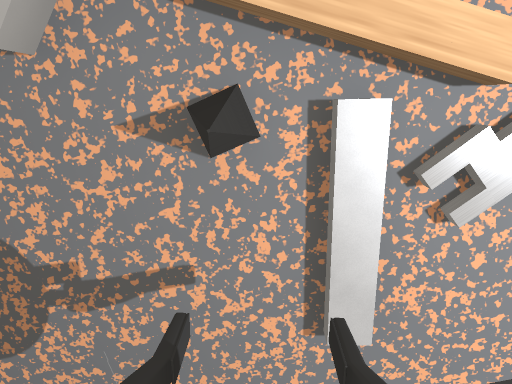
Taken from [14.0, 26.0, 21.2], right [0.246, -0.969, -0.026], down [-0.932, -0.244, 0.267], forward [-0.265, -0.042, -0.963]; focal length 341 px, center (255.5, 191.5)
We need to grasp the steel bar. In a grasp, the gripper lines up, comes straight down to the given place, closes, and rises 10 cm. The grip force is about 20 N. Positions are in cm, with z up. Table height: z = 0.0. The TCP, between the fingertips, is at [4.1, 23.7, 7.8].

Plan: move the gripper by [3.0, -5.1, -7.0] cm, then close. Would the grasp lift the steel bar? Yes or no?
Yes
